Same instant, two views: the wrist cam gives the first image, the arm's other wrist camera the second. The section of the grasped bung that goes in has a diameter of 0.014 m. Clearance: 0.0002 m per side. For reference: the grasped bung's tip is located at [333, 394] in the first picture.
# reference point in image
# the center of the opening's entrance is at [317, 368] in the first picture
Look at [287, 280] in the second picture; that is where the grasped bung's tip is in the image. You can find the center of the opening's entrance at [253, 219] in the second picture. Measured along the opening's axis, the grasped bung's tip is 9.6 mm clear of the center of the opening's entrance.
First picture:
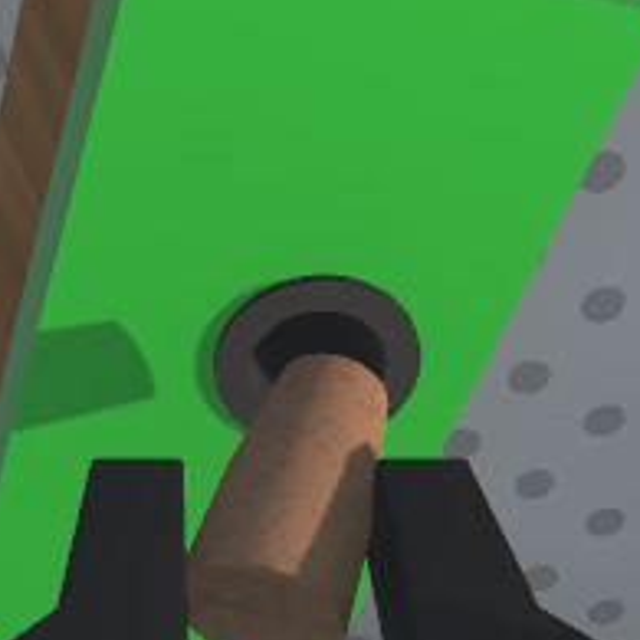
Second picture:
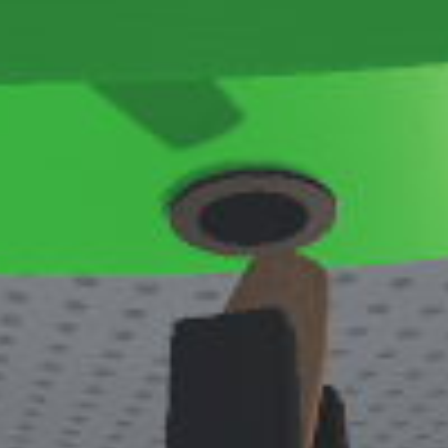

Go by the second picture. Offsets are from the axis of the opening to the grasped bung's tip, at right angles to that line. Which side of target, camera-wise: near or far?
Near.
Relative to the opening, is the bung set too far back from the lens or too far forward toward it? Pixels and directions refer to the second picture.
Too far forward toward the lens, 0.8 mm.
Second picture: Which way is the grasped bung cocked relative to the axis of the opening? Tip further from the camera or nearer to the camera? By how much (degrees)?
Further, 17°
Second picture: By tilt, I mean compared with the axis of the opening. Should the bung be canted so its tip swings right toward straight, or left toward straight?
Left
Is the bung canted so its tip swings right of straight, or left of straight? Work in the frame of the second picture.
Right
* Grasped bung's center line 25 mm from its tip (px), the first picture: [262, 602]
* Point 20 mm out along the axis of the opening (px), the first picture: [341, 497]
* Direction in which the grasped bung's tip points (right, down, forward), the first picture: [0.33, -0.67, 0.66]
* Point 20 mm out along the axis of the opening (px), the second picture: [258, 359]
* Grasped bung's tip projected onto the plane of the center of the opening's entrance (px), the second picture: [283, 215]
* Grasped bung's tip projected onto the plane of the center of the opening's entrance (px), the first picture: [321, 337]
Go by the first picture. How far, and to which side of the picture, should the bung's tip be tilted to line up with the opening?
21° to the left
